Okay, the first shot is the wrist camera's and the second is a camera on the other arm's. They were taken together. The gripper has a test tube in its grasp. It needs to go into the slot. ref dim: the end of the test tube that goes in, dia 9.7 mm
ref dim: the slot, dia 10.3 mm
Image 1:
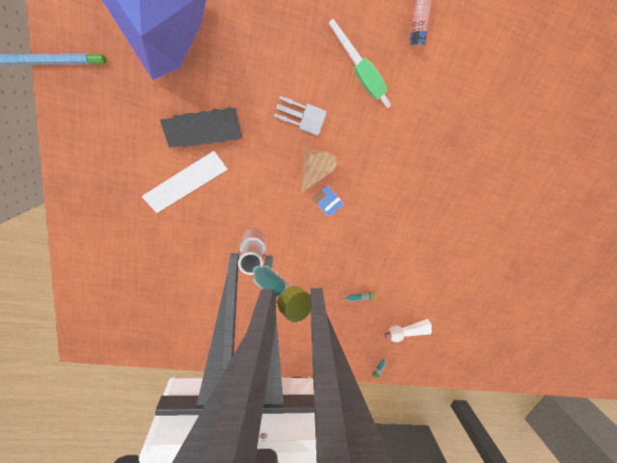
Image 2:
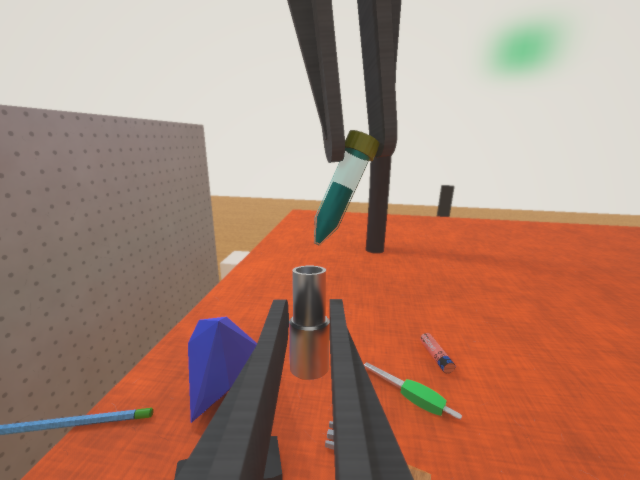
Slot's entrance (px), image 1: (250, 263)
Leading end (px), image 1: (255, 268)
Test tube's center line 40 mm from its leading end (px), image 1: (296, 304)
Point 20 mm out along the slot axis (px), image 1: (248, 280)
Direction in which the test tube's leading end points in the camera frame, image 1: [-0.53, -0.23, 0.81]
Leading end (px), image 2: (316, 244)
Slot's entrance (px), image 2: (309, 269)
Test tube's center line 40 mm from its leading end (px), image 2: (361, 144)
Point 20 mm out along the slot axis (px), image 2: (309, 216)
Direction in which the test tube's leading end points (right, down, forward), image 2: [-0.41, 0.91, 0.10]
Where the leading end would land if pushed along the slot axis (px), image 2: (316, 268)
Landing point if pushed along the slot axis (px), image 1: (256, 261)
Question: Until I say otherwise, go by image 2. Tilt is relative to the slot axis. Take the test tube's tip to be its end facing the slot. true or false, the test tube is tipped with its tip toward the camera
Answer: true
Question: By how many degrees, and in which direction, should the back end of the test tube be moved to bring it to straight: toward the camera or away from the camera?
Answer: 3.1°, toward the camera
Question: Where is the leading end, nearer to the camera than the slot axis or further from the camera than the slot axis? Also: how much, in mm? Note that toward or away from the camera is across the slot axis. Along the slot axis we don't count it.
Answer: Further, 1 mm
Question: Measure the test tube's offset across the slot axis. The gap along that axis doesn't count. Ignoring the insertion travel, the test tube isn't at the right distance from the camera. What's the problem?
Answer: It's too far from the camera.
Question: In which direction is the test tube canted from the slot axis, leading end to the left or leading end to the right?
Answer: Left
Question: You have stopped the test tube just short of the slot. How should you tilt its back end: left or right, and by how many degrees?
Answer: Left, 23.9°
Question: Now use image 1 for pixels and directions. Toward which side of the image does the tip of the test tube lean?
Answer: Left
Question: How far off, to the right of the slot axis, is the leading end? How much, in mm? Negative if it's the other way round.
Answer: 3
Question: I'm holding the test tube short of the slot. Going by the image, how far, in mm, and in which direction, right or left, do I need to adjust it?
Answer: 3 mm, left
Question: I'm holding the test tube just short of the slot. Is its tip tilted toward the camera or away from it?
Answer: Away from the camera.
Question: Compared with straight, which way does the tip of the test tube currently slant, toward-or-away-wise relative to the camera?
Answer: Away from the camera
